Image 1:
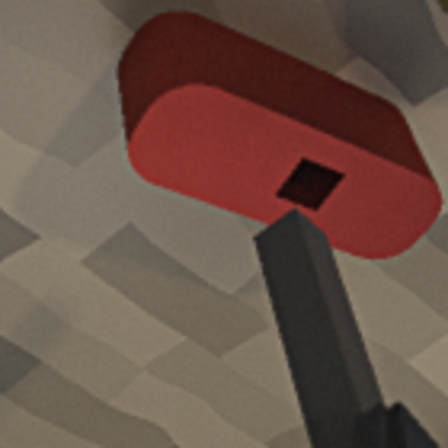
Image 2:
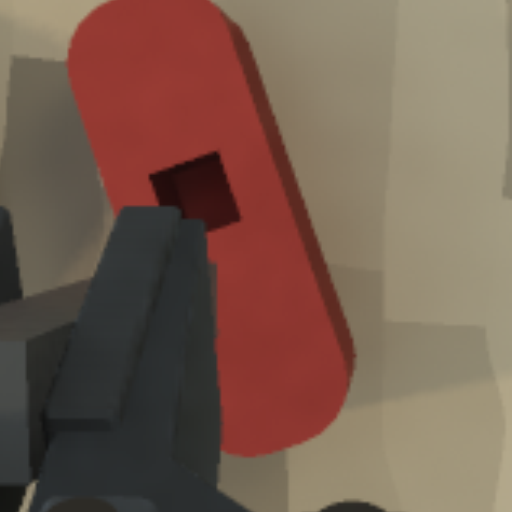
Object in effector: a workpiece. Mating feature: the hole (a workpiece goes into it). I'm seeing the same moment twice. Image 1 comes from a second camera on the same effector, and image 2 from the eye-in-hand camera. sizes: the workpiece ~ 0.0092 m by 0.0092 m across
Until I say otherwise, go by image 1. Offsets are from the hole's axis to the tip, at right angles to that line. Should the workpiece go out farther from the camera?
Yes
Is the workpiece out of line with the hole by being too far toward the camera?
Yes
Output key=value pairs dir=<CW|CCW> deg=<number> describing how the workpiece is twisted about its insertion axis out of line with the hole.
dir=CW deg=19
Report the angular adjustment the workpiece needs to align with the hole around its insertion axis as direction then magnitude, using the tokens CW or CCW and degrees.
CCW 19
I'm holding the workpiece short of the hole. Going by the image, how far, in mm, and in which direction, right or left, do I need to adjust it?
6 mm, right
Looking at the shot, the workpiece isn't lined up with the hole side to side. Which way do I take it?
Right
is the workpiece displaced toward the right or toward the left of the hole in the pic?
toward the left
